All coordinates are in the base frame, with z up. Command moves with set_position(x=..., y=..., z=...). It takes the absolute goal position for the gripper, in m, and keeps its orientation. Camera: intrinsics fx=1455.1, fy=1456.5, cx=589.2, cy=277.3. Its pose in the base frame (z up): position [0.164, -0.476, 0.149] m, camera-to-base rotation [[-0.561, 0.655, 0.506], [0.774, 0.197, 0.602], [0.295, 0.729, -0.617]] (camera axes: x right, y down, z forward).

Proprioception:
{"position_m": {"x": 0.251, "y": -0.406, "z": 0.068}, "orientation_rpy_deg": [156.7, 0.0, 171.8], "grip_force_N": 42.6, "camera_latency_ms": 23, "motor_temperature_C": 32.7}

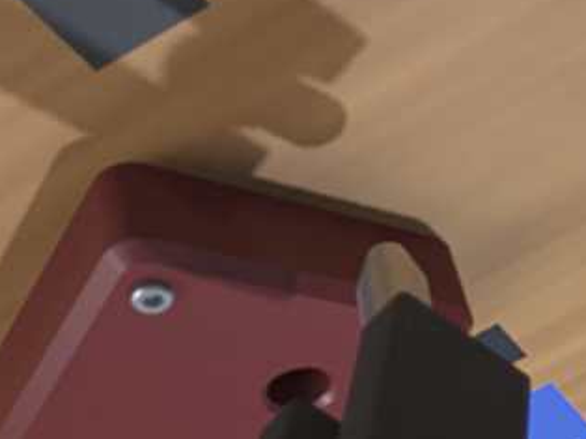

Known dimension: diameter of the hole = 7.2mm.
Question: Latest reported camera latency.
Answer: 23 ms
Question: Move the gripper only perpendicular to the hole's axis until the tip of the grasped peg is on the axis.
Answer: set_position(x=0.275, y=-0.403, z=0.068)
